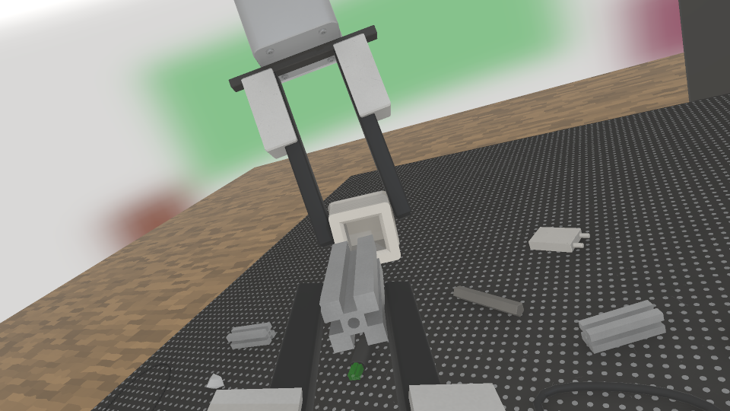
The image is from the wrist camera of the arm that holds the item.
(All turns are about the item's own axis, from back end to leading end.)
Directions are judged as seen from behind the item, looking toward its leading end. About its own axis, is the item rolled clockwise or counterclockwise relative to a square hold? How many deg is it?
counterclockwise, 15°
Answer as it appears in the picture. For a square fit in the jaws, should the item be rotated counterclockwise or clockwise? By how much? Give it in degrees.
clockwise, 15°
